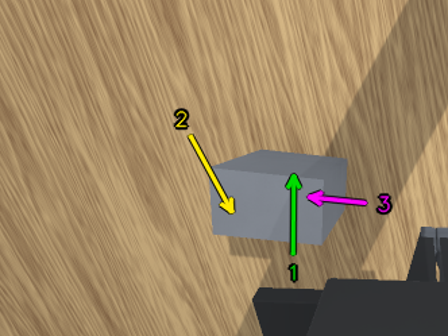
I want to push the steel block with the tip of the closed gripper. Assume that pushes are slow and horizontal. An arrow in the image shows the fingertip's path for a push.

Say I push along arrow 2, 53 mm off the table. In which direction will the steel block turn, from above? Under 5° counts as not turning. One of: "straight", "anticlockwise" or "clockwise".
anticlockwise
